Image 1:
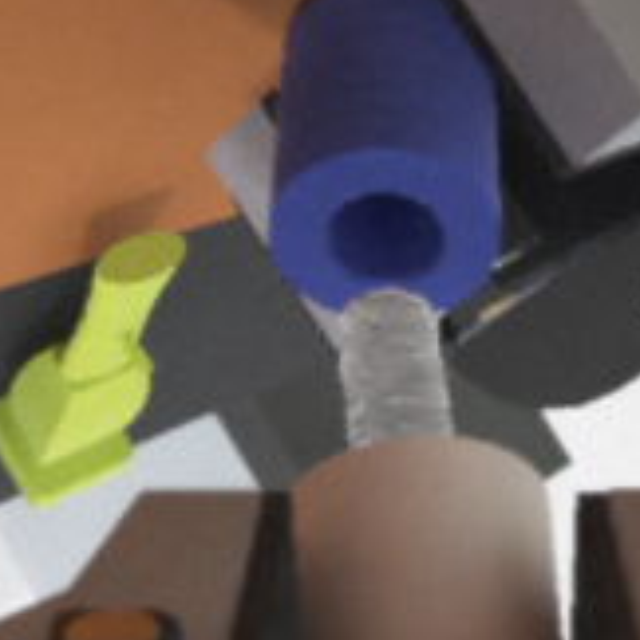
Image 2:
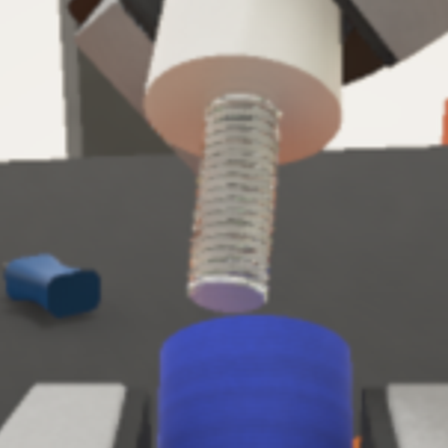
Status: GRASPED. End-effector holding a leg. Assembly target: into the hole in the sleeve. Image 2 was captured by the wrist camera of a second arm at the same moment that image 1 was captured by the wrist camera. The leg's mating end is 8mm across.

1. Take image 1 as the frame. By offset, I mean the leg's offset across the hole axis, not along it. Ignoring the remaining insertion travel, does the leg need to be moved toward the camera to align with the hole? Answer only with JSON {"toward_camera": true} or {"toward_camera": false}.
{"toward_camera": true}

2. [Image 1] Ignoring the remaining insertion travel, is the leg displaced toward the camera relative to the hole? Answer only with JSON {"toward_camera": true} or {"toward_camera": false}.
{"toward_camera": false}

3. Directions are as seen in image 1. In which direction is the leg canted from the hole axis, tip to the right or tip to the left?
Left

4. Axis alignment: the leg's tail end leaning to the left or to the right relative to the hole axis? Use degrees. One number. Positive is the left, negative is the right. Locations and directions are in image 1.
-6.1

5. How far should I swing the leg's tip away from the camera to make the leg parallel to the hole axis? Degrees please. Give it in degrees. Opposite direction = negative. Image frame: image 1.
-0.5

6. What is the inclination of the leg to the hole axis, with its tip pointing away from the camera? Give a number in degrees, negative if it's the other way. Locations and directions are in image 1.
0.5

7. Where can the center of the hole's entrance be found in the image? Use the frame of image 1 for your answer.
(384, 240)

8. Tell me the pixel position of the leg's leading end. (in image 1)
(386, 321)

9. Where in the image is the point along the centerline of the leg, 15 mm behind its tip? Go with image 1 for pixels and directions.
(405, 468)

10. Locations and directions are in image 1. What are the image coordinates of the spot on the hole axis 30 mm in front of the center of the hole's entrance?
(377, 547)

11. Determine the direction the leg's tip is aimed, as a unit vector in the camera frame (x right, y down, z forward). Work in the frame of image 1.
[-0.12, -0.81, 0.58]

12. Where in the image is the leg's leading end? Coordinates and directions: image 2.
(227, 297)

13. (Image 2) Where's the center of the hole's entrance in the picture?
(255, 358)

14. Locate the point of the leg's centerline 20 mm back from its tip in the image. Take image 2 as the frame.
(243, 116)

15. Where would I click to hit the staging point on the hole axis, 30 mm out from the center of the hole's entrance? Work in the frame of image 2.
(255, 102)

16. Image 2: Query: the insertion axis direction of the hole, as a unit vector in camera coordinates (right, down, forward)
[0.00, 0.94, -0.34]

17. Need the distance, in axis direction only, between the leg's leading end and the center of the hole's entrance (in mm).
5.2

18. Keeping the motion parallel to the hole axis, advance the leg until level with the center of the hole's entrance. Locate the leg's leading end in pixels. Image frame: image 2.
(226, 346)

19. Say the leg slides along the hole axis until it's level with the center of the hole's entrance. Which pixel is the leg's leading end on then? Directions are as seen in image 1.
(387, 275)
